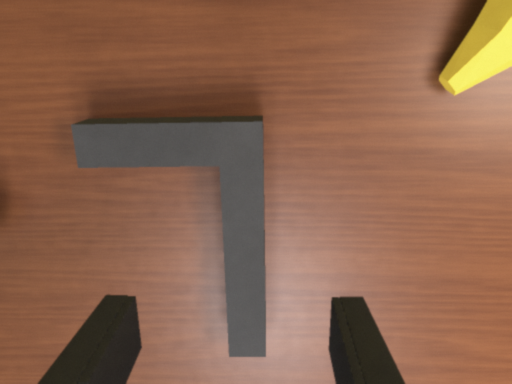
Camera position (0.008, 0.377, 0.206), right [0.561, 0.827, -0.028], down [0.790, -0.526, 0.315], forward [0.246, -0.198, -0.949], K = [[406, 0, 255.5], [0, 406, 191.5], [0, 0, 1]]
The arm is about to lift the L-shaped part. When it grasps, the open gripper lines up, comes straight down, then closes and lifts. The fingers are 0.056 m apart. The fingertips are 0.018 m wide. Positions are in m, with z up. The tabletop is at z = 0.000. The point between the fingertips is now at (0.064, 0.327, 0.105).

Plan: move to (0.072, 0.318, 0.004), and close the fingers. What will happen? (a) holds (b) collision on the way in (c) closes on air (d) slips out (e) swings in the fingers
a
